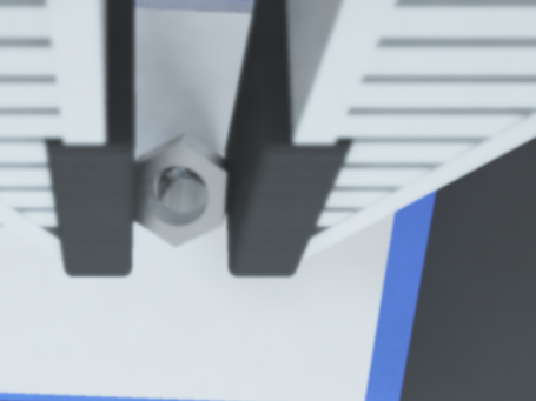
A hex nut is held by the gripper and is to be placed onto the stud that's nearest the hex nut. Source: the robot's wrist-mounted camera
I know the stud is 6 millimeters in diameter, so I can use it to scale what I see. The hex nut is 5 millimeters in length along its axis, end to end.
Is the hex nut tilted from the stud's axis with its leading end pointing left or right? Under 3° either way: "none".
right
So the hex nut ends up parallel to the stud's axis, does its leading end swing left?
yes
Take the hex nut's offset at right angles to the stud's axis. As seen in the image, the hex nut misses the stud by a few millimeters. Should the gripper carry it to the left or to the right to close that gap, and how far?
To the right, 0.8 mm
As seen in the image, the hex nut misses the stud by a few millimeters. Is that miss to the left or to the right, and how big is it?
To the left, 0.8 mm
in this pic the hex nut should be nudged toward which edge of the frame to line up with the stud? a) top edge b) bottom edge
b
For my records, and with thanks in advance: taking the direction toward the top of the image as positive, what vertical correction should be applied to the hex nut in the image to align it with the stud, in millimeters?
-3.4 mm
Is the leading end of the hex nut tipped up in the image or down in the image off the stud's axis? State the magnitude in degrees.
up, 1°
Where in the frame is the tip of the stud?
x=187, y=204
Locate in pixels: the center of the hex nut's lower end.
x=183, y=183
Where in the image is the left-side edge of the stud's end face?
x=161, y=204
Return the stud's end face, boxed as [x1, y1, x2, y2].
[161, 179, 213, 229]
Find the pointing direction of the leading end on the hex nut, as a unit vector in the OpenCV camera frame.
[0.16, -0.43, 0.89]
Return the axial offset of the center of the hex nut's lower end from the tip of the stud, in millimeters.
4.2 mm
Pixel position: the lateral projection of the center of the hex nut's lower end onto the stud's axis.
x=189, y=214
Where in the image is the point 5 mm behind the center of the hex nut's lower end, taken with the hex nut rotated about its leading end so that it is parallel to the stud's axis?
x=185, y=195
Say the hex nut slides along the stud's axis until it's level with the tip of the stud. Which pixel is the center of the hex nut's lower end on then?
x=181, y=174
